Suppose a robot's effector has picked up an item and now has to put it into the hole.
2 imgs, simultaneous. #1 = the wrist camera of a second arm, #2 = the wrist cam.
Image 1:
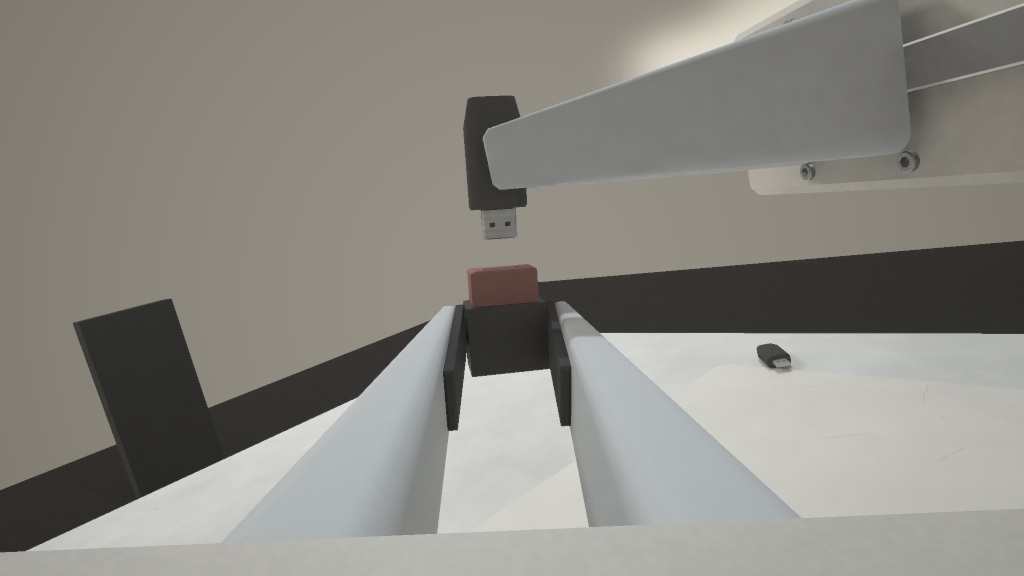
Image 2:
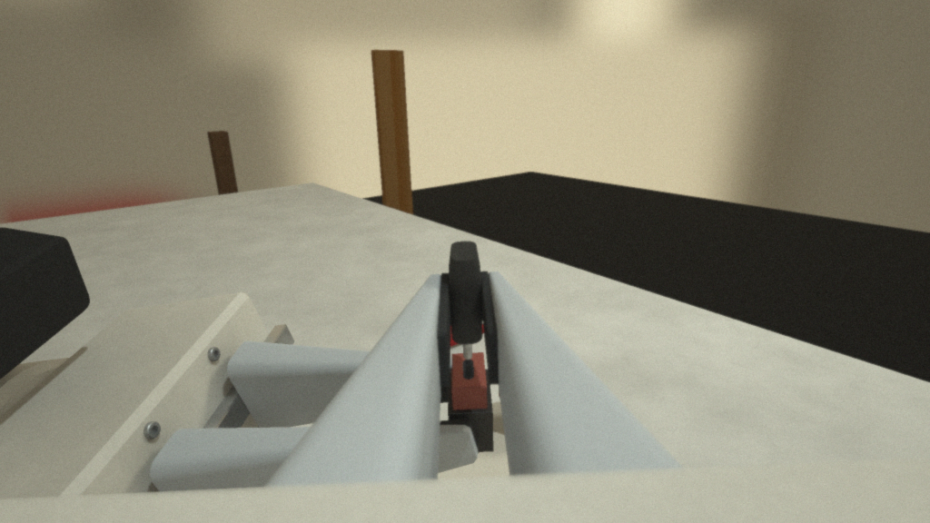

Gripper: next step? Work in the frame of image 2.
It's lined up and straight, so push it straight in.

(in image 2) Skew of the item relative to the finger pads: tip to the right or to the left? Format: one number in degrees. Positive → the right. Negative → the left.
-0.4
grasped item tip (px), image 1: (500, 238)
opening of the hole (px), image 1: (501, 268)
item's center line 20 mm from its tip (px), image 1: (494, 151)
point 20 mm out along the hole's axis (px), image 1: (495, 182)
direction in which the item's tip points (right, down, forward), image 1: [0.06, 0.99, 0.14]
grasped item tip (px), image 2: (467, 350)
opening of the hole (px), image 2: (468, 369)
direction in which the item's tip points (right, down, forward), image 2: [0.03, 0.88, 0.48]
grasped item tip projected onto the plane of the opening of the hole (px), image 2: (468, 369)
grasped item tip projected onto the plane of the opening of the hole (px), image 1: (502, 267)
